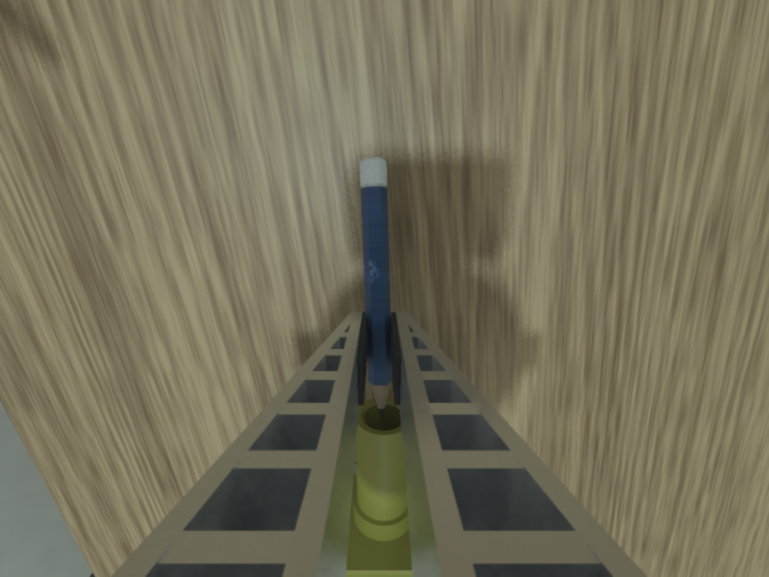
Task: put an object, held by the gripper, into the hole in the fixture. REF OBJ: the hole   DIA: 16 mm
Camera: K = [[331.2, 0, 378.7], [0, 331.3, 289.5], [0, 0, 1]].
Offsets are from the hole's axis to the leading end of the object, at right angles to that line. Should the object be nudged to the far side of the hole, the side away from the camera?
Yes

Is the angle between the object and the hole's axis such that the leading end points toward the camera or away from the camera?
toward

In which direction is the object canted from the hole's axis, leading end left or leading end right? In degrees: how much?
2° right

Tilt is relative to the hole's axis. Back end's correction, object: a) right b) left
a
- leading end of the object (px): [381, 415]
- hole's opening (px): [383, 414]
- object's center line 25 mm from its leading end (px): [379, 353]
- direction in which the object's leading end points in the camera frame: [0.03, 0.99, 0.14]
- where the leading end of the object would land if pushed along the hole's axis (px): [381, 419]
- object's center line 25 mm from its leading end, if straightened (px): [381, 358]
